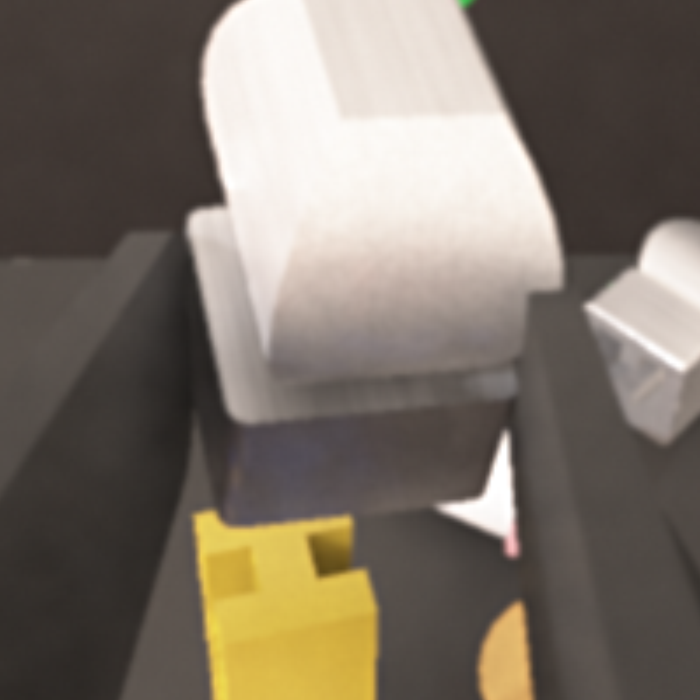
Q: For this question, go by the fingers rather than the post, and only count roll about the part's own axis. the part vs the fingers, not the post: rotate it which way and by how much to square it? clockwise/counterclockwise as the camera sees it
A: clockwise, 15°
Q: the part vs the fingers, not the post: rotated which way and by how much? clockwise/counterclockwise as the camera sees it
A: counterclockwise, 15°
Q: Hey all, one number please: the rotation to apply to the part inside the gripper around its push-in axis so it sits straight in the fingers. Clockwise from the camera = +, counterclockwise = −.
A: 15°
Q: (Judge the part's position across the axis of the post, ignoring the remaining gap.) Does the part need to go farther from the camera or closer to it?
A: Closer to the camera, by 1.2 mm.
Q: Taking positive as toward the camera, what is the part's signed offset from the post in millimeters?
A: -1.2 mm
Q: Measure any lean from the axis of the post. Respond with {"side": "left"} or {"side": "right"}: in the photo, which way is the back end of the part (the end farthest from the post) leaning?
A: {"side": "right"}
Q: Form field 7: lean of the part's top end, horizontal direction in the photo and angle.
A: Right, 7°
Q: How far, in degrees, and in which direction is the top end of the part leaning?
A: 7° to the right
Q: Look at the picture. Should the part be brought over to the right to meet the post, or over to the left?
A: left
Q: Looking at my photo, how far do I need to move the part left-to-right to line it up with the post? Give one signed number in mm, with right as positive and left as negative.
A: -4.7 mm
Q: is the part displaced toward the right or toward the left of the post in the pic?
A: toward the right
